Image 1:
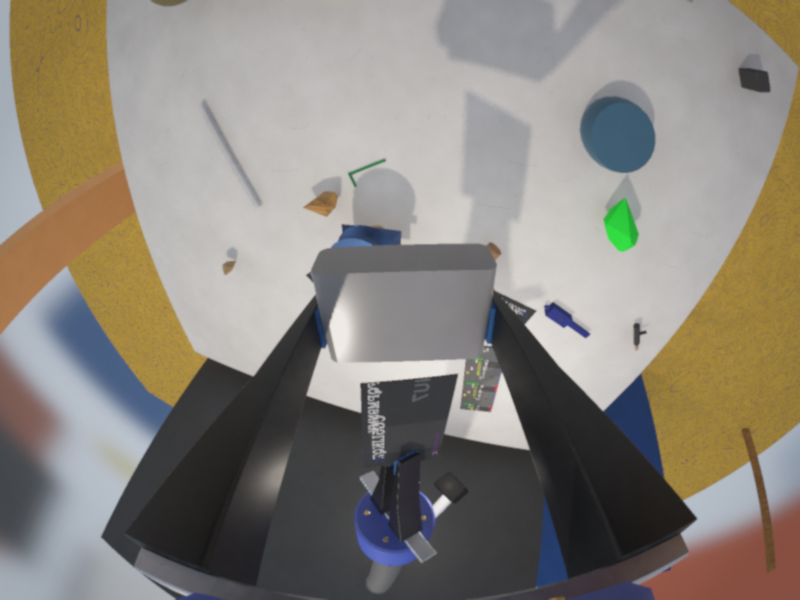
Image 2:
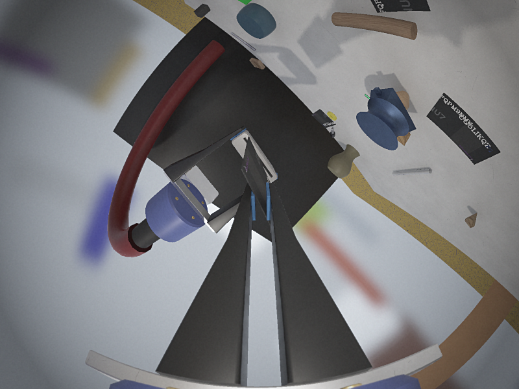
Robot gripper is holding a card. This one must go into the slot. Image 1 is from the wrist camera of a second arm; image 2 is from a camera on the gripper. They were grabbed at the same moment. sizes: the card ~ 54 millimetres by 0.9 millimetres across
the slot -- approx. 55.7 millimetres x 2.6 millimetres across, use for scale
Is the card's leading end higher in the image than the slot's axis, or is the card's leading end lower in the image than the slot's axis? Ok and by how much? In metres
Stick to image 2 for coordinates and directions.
0.0027 m higher
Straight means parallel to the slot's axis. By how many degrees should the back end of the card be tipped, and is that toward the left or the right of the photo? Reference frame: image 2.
3°, toward the right.
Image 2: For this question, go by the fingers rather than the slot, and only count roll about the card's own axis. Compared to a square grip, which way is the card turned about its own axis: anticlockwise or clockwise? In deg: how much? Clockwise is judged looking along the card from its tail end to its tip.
22° anticlockwise
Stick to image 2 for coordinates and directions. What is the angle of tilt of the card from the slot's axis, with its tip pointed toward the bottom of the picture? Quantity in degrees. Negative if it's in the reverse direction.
-8
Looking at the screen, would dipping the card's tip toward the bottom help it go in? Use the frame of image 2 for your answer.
Yes
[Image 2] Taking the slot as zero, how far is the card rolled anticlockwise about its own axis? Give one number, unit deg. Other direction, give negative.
-11
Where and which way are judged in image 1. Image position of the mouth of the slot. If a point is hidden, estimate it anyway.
(405, 340)
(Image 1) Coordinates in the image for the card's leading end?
(410, 378)
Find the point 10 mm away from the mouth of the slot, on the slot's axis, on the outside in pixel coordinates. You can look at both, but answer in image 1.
(406, 355)
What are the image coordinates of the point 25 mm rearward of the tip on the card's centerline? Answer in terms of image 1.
(407, 409)
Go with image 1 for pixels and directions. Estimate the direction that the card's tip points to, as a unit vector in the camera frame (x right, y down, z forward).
[0.06, -0.87, -0.49]
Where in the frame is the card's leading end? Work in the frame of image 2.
(259, 160)
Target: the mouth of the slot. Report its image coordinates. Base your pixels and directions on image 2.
(258, 157)
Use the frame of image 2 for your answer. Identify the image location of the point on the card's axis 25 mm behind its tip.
(260, 169)
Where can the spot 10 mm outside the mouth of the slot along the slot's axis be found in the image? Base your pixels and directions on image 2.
(259, 159)
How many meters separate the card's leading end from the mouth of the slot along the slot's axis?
0.0297 m
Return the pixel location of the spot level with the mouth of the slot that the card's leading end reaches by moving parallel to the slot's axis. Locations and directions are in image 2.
(258, 155)
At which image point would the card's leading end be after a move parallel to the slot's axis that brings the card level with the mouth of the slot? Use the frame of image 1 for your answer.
(410, 337)
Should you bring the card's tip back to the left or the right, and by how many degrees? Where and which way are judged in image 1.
The left, 5°
